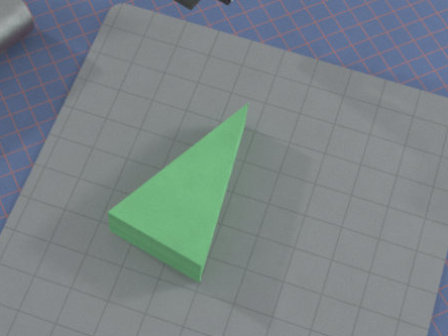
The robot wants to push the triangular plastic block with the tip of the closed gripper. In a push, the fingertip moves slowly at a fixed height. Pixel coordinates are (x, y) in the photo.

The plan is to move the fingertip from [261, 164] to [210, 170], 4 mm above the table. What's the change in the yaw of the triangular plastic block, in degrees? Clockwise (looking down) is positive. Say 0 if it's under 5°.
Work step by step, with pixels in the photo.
In the photo, it goes mostly left.
The center of mass is at [186, 200]. Projected to the push's height, it's at [186, 207].
The push's line passes above the center of mass.
Pushing left, above the center of mass, turns it counterclockwise.
Answer: -21
